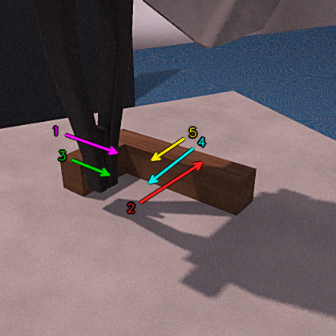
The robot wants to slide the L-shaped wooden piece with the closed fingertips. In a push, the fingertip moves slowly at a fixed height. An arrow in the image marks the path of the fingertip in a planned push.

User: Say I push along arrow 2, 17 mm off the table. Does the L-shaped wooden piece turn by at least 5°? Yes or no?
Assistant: Yes
